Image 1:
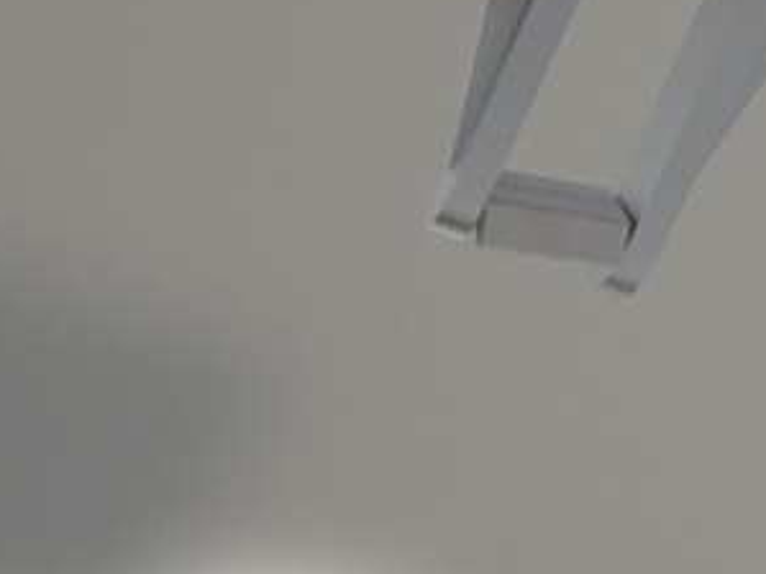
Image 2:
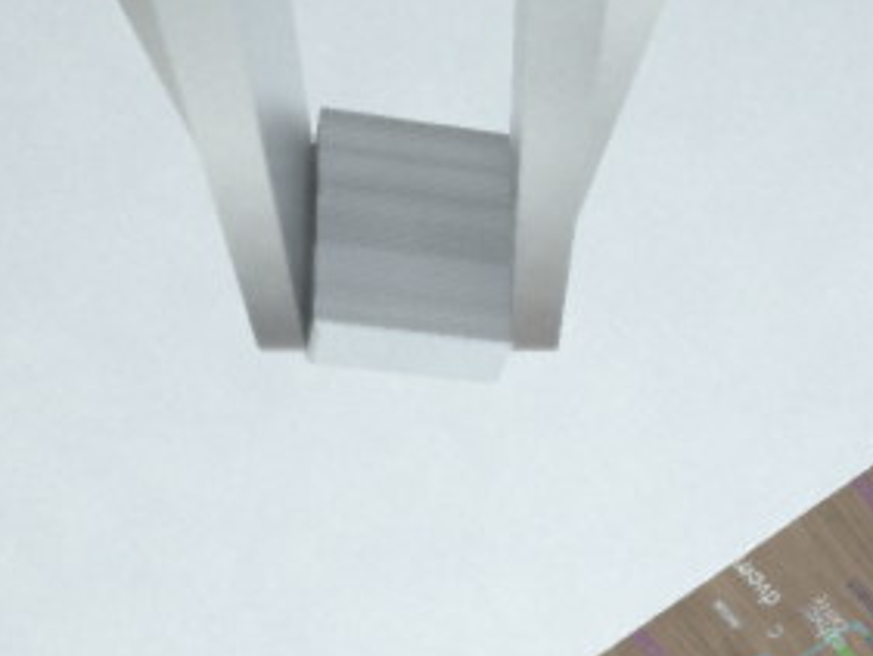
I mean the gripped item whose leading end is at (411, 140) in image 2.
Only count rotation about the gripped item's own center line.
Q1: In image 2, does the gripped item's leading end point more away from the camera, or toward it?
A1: away
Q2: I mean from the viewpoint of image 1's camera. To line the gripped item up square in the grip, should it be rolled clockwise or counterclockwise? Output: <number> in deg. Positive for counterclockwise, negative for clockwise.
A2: -12
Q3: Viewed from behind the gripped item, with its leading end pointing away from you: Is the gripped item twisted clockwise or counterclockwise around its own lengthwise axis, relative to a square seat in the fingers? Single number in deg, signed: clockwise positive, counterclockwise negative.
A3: 12
